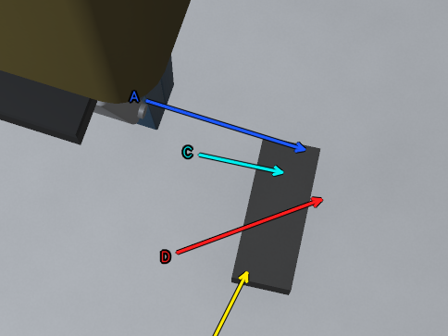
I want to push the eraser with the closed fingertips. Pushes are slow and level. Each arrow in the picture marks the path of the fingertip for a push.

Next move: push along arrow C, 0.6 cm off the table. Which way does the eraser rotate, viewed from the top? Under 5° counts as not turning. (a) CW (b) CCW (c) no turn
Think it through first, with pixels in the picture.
The push goes from [199, 154] to [281, 172].
In the picture, it goes mostly right.
The center of mass is at [275, 215].
The push's line passes above the center of mass.
Pushing right, above the center of mass, turns it clockwise.
Answer: a
